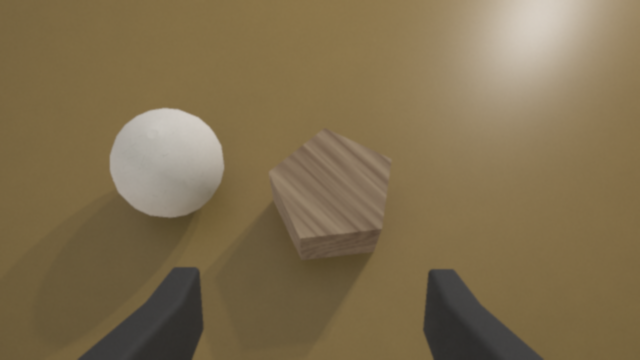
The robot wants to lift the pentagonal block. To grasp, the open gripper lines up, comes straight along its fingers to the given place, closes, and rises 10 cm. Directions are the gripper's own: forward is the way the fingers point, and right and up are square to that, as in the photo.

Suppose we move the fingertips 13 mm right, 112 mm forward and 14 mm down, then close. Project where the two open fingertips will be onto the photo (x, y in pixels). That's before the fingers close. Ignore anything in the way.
(275, 210) and (402, 211)

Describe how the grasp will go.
It's held firmly, and lifts cleanly.
